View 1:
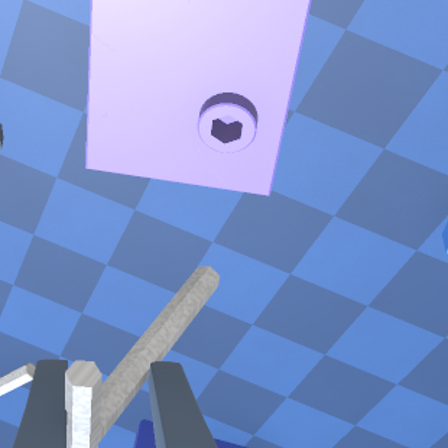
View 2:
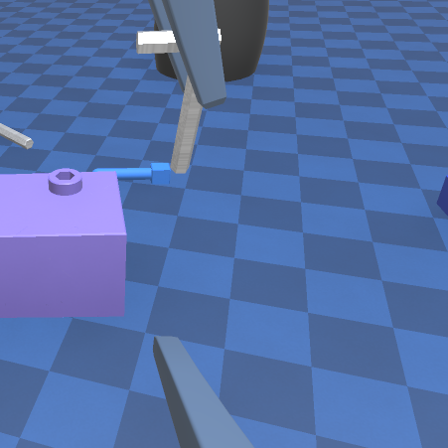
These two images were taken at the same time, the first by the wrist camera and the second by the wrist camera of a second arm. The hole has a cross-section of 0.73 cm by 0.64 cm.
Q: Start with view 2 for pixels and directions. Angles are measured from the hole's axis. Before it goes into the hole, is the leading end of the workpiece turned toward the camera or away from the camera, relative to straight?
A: away

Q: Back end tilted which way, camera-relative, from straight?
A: Toward the camera.

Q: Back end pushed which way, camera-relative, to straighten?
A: Away from the camera.

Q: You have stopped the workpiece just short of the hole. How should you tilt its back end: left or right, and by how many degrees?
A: Left, 2°

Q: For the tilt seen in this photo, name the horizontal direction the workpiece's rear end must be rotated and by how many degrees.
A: Left, 2°

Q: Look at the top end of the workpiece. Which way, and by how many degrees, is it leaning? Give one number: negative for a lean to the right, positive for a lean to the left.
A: -2°

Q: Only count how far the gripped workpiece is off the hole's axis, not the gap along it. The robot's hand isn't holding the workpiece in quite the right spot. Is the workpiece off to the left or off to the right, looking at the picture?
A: It's off to the right.

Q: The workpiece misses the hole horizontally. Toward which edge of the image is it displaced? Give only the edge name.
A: right
